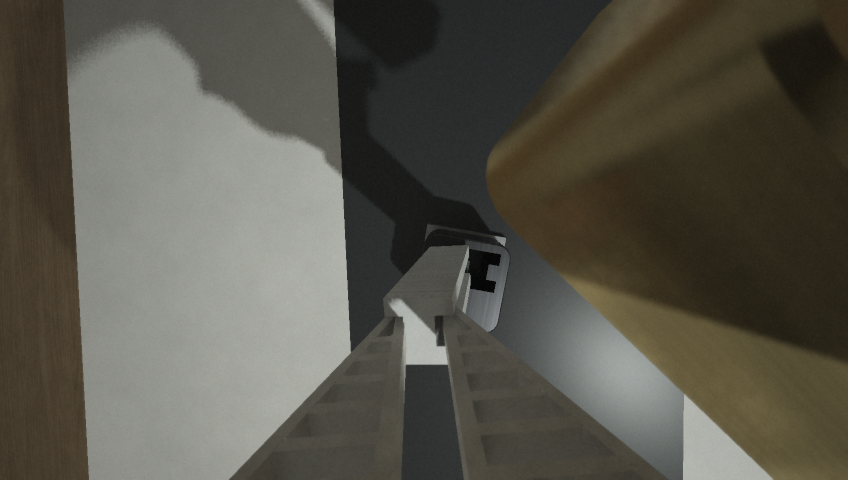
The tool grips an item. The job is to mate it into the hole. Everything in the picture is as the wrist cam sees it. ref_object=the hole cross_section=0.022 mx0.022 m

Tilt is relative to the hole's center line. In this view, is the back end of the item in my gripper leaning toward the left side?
Yes

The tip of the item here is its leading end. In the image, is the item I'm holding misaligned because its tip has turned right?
Yes

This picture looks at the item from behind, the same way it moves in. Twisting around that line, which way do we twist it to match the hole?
Clockwise.

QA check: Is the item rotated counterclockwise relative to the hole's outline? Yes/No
Yes

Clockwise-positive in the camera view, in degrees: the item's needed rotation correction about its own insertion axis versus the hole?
14°

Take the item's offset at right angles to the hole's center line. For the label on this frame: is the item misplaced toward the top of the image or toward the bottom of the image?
Top

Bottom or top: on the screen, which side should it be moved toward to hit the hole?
bottom

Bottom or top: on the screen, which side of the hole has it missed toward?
top

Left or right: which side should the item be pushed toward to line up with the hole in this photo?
right

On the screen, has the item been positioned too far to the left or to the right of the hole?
It has been positioned too far to the left.

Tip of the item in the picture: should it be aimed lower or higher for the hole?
lower

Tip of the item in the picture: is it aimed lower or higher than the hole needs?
higher
